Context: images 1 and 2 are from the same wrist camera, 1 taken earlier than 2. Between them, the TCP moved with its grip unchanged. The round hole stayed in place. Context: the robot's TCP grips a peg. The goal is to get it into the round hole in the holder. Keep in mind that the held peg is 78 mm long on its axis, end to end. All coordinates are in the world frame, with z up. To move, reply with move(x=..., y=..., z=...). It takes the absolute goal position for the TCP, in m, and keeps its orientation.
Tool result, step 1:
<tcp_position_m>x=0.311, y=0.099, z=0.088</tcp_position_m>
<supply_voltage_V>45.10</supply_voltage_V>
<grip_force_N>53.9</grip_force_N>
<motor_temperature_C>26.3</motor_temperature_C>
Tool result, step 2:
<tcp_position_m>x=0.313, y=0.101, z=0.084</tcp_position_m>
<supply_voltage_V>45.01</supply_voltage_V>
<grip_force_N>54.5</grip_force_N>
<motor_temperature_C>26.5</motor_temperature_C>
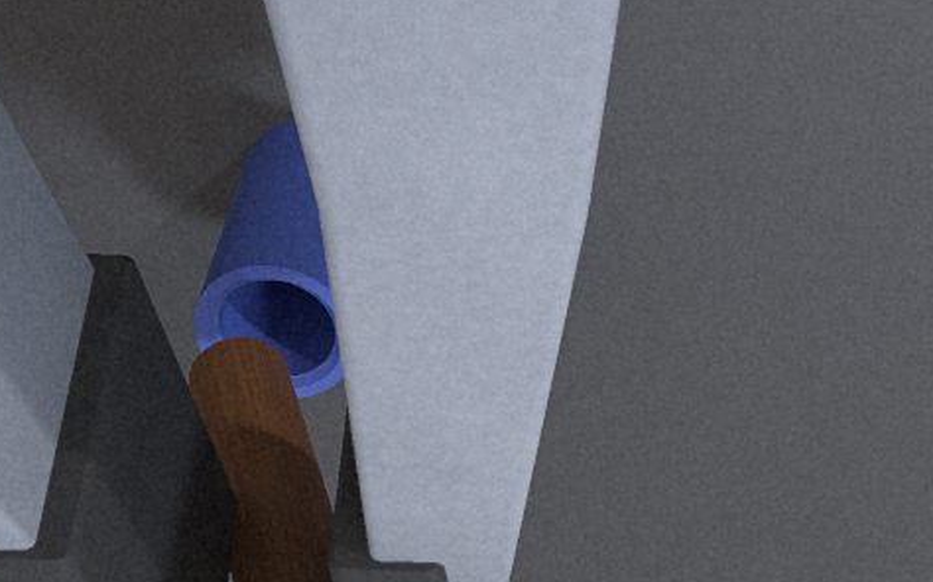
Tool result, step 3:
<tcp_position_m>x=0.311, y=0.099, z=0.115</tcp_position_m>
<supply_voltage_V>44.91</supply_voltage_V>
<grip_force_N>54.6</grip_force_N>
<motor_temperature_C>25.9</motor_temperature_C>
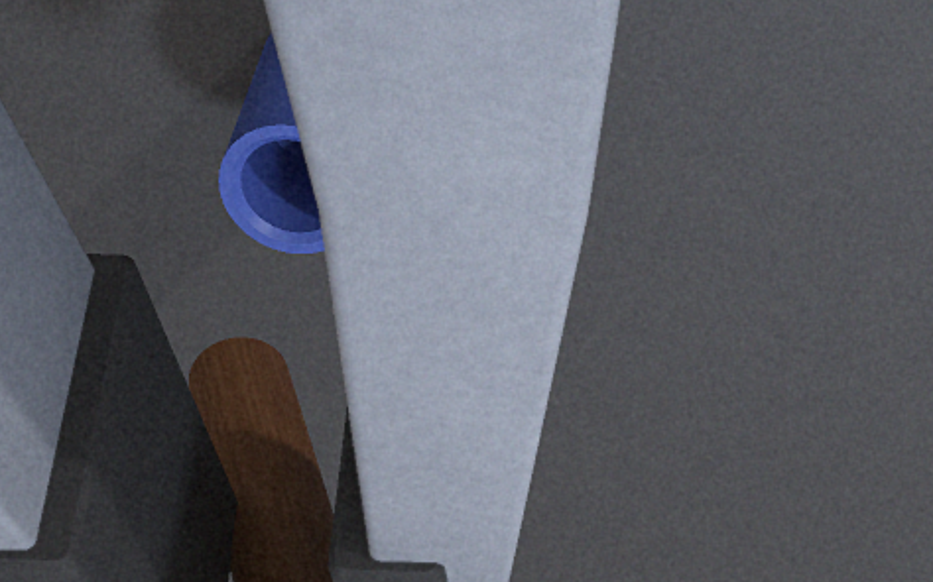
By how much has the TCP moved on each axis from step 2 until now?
x=-0.002, y=-0.002, z=0.031
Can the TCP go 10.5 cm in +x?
move(x=0.416, y=0.099, z=0.115)
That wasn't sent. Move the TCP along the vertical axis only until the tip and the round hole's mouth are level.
move(x=0.311, y=0.099, z=0.072)
